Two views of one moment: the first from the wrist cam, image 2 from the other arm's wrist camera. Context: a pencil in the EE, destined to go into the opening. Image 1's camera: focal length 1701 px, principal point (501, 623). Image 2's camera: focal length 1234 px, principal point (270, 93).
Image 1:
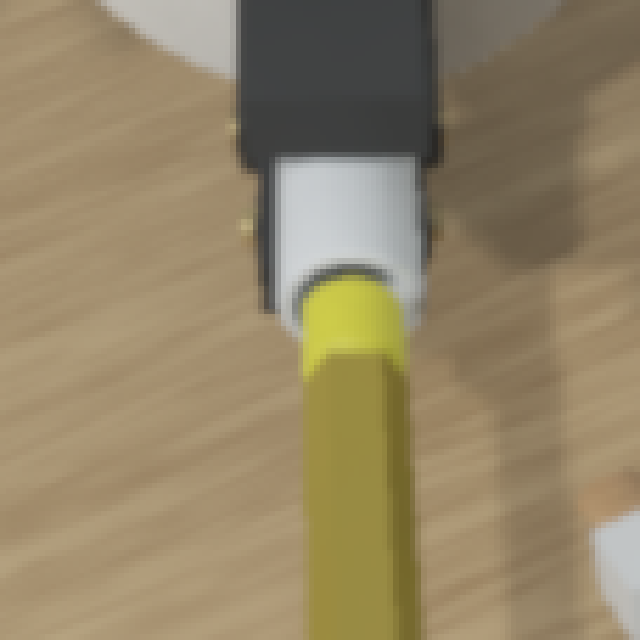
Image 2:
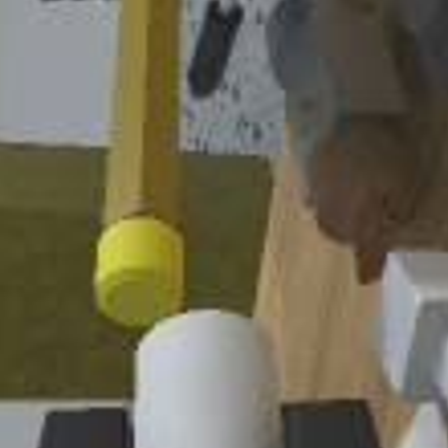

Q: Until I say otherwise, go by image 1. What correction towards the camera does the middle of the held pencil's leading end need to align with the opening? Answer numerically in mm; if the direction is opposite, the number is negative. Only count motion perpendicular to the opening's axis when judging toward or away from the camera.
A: -7

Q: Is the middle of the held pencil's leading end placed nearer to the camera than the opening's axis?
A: Yes

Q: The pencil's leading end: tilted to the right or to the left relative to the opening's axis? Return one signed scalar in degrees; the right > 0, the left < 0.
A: 0
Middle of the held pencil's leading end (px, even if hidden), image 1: (353, 307)
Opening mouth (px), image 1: (351, 308)
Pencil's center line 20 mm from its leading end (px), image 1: (359, 476)
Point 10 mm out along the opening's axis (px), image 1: (354, 383)
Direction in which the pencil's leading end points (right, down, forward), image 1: [-0.07, -0.83, 0.56]
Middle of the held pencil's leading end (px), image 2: (139, 303)
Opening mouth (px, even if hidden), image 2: (207, 353)
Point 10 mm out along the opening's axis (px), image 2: (205, 279)
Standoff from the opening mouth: 7 mm
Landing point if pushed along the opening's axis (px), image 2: (137, 356)
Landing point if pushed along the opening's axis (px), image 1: (351, 253)

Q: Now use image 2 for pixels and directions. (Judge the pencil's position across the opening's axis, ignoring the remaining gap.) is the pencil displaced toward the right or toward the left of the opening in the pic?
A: toward the left

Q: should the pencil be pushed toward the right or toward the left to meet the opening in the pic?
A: toward the right
